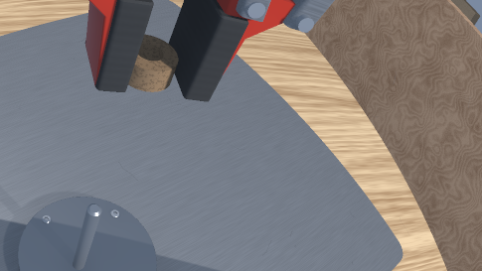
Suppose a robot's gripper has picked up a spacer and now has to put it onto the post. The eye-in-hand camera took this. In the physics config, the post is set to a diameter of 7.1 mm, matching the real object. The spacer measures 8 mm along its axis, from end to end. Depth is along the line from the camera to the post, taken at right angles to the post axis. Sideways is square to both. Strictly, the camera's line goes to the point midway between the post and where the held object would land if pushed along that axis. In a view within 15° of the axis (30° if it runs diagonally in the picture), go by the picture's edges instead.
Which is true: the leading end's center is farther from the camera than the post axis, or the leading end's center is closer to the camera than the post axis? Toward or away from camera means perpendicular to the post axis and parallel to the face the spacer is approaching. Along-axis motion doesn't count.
Closer

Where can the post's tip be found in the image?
[94, 208]

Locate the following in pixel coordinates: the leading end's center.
[143, 73]

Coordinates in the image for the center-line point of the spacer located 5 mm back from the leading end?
[147, 60]

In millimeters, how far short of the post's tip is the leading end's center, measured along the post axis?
90.1 mm

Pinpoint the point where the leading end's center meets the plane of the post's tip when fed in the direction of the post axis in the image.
[97, 229]
